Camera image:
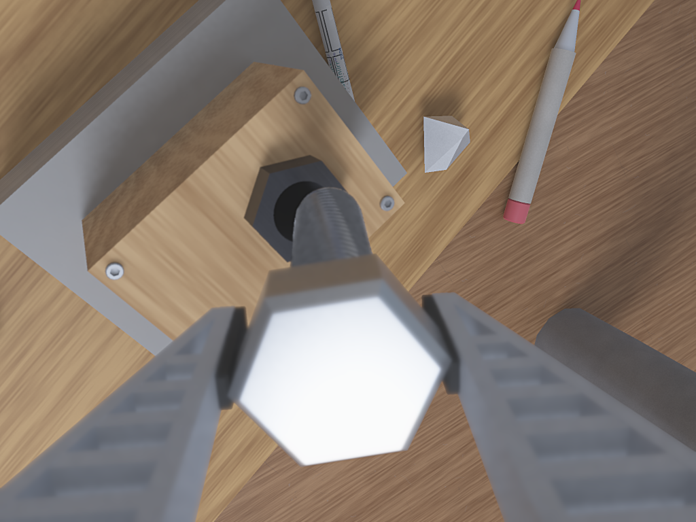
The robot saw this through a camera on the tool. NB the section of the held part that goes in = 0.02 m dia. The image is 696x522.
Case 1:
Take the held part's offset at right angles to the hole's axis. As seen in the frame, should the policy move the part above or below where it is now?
Below
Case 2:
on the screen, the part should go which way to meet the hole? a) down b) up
a
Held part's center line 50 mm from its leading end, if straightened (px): x=412, y=277
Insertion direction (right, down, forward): [-0.40, -0.32, 0.86]
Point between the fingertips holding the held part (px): x=334, y=314
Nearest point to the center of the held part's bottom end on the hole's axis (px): x=328, y=230
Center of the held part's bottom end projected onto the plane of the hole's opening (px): x=305, y=201
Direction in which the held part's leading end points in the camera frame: [-0.05, -0.34, 0.94]
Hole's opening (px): x=304, y=212
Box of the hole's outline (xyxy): [273, 181, 333, 242]
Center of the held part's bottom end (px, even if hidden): x=329, y=218
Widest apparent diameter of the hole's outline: 64 px
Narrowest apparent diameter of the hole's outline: 58 px
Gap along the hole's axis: 21 mm
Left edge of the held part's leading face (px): x=298, y=219
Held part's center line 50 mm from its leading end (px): x=333, y=283
